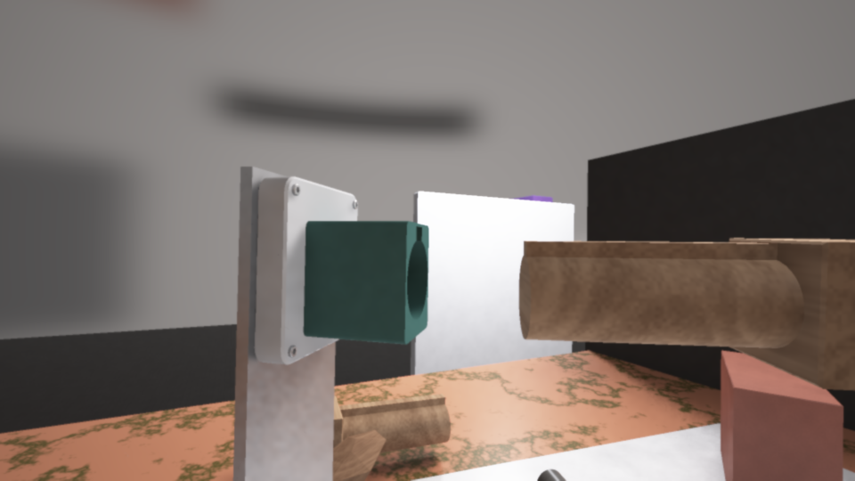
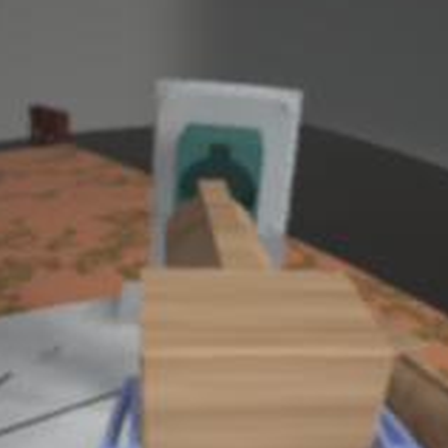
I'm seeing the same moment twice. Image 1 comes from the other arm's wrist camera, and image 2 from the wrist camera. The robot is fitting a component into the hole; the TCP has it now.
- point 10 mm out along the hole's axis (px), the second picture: x=215, y=200
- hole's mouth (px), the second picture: x=216, y=194
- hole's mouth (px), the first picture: x=418, y=279
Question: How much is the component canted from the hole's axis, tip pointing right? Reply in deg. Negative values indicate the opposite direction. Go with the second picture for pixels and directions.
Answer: -8
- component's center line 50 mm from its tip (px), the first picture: x=652, y=299
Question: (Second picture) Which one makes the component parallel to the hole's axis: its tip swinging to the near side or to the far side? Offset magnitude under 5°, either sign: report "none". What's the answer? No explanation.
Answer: none
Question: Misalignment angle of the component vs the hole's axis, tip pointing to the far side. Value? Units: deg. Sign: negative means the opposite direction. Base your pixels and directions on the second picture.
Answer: 1
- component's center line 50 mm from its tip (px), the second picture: x=222, y=289
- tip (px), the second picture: x=209, y=237
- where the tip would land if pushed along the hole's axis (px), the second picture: x=215, y=205
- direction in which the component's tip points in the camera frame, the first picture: [-1.00, -0.01, 0.10]
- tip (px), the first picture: x=524, y=296
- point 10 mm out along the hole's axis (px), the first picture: x=440, y=280
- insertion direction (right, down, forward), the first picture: [-0.97, -0.01, 0.24]
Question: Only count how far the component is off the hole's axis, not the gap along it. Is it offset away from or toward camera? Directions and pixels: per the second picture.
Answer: Away
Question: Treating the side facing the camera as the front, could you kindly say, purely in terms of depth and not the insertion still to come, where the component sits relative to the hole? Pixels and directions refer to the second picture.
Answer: Behind it
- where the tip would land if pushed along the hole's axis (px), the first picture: x=418, y=291
